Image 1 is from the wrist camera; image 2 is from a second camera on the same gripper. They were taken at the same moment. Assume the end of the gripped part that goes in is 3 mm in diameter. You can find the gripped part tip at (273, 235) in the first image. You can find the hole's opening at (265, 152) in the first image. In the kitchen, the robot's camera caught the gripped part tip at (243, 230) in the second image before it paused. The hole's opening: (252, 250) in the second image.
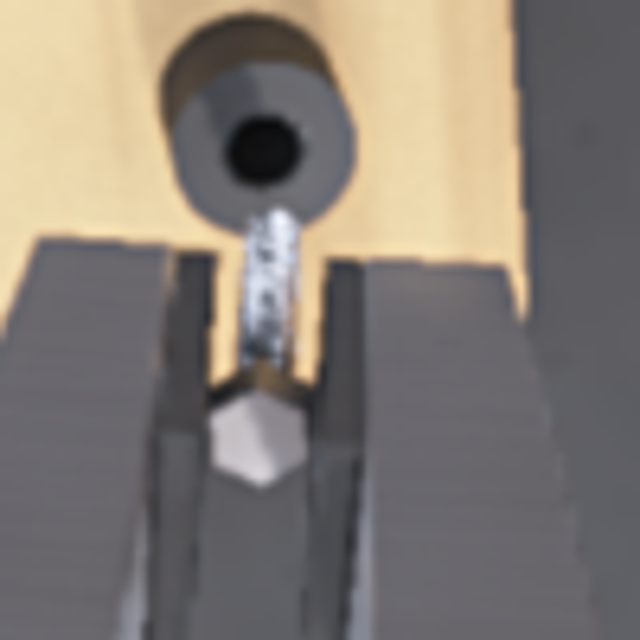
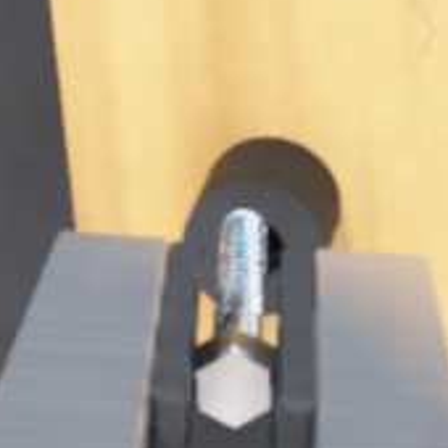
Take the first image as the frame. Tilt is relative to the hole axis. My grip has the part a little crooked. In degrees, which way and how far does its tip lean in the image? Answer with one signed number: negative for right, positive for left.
-8°
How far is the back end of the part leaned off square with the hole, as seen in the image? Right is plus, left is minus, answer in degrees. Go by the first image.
-8°
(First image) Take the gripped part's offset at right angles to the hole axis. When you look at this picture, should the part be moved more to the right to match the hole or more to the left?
right
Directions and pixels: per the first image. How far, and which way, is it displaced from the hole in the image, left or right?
0.9 mm left
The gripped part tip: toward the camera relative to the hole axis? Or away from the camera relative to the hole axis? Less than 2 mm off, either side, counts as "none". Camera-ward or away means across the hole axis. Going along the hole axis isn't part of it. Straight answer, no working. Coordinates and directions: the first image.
away
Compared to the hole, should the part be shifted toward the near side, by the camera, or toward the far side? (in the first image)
Toward the near side, 3.0 mm.
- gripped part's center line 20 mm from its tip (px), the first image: (260, 418)
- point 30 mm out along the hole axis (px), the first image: (349, 414)
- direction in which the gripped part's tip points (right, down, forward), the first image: [0.06, -0.27, 0.96]
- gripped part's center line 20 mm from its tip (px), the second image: (234, 374)
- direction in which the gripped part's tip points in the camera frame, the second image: [0.06, -0.27, 0.96]
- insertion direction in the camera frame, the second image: [0.21, -0.28, 0.94]
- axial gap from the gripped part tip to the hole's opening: 3.6 mm
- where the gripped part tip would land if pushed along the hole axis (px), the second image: (252, 207)
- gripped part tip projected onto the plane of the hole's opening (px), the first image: (264, 208)
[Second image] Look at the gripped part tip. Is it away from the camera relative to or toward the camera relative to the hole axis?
toward
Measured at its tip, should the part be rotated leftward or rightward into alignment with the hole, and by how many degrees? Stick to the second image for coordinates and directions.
Rightward, 8°
